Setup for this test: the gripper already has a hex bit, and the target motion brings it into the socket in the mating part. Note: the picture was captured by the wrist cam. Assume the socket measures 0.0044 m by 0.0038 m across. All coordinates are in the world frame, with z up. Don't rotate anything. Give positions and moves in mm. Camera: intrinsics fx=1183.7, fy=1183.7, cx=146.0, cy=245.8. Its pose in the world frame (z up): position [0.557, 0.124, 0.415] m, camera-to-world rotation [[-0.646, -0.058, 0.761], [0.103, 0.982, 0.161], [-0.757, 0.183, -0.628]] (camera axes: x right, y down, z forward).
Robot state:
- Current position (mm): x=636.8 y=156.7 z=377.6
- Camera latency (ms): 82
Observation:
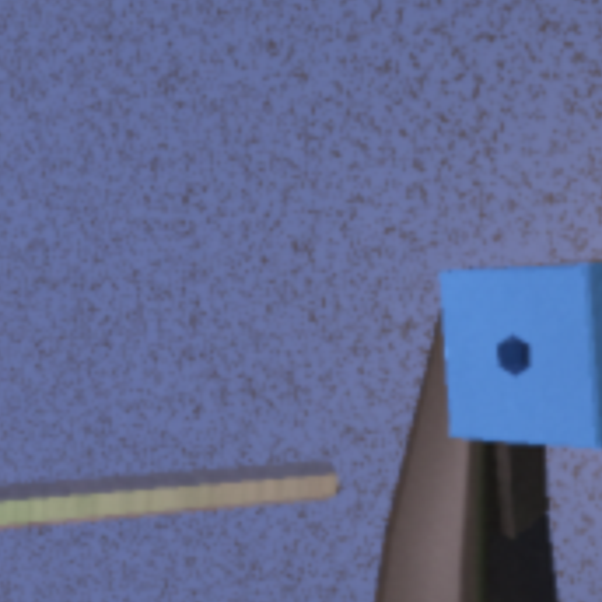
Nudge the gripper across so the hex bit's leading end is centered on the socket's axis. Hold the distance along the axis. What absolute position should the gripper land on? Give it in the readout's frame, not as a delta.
x=636.5 y=148.4 z=376.3

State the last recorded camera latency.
82 ms

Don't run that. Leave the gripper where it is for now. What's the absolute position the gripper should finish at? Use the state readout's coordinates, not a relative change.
x=636.8 y=156.7 z=377.6
